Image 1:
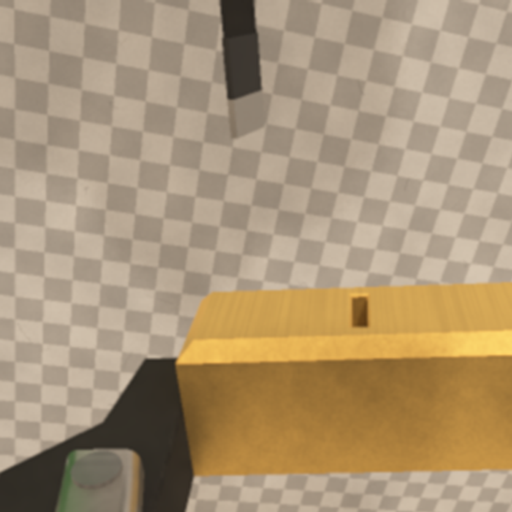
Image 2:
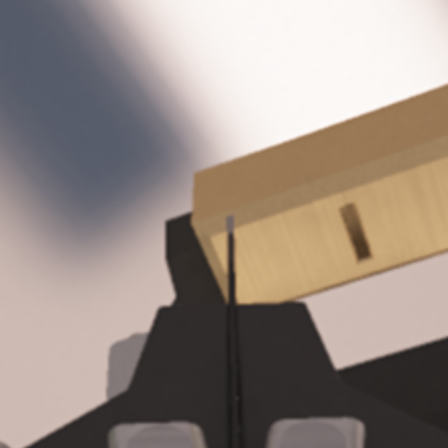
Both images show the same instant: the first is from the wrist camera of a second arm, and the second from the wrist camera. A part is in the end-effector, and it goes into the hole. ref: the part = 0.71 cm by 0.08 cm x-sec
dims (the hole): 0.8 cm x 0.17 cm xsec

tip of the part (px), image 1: (248,132)
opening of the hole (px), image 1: (359,309)
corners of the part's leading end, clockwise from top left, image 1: (230,138), (258,126), (264,126), (237,138)
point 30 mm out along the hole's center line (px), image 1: (350,0)
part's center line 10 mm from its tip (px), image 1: (240,35)
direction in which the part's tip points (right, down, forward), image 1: [0.04, 0.88, 0.47]
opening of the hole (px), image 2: (356,233)
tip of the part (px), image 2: (231,245)
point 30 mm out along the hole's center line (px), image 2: (391,382)
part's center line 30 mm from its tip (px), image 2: (235,419)
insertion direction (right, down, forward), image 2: [0.01, -0.58, 0.81]
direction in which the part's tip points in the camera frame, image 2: [0.01, -0.55, 0.83]
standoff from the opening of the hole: 16 mm
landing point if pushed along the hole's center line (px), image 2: (228,177)
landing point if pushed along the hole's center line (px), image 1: (261,268)
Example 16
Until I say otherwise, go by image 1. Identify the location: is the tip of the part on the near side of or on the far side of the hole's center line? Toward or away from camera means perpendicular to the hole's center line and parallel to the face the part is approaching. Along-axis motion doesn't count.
far side
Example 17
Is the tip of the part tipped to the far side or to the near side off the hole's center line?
near side
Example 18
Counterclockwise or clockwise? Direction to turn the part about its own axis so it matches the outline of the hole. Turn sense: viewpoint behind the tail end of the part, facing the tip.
counterclockwise
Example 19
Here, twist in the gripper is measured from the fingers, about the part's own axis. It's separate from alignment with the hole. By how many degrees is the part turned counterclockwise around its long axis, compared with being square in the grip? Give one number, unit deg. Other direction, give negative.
0
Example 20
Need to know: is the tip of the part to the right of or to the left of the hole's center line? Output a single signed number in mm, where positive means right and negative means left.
-11
